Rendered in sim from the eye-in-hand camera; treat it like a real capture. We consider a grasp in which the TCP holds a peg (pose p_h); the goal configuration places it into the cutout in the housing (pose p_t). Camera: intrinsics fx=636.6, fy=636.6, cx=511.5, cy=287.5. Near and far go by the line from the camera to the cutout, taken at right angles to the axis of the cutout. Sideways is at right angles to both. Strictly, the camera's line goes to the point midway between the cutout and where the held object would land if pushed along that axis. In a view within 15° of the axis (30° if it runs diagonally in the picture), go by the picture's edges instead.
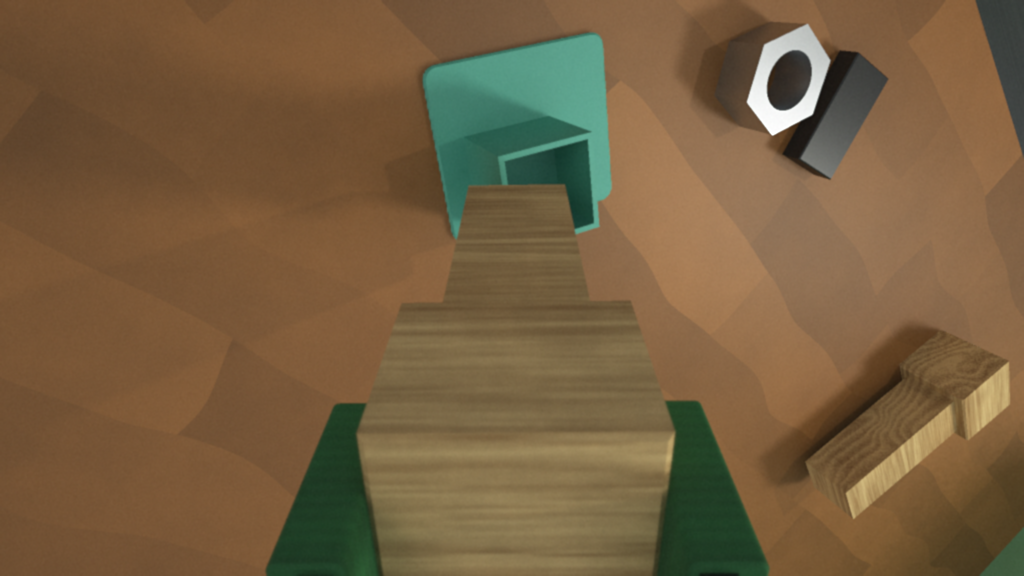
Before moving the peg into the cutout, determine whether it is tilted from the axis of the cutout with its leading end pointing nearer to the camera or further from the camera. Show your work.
Leading end at [517, 229]
50 mm back along its center line: [517, 299]
If it were straight, that would be at [594, 288]
The difference has a component of 47.0 px nearer to the camera
At about 3.0 px/mm, that's 47.0 / 3.0 = 15.7 mm
Its rear end leans asin(15.7 / 50) = 18° that way, so its leading end points further from the camera
=> further
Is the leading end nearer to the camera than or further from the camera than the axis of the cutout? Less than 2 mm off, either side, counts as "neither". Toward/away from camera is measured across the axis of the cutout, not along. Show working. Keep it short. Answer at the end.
Leading end at [517, 229], cutout at [551, 193]
Gap along the axis ≈ 6.8 mm
Pushed straight in, it lands at [509, 223]
Its miss has a component of 19.4 px nearer to the camera
Scale that way ≈ 2.49 px/mm
Offset = 19.4 / 2.49 = 7.8 mm
=> nearer
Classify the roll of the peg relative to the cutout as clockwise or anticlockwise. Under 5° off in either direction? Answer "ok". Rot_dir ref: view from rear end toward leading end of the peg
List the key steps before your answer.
Across its leading end, its midline runs from [470, 230] to [563, 229]
Matched to the cutout, that would run from [471, 235] to [563, 223]
So it's rolled about 7° clockwise
=> clockwise
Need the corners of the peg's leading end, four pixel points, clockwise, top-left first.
[468, 185], [564, 184], [562, 271], [472, 272]
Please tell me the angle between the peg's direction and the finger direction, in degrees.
0°
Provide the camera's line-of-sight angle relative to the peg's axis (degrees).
22°
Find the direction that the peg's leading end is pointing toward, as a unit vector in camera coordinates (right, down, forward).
[0.01, -0.45, 0.89]
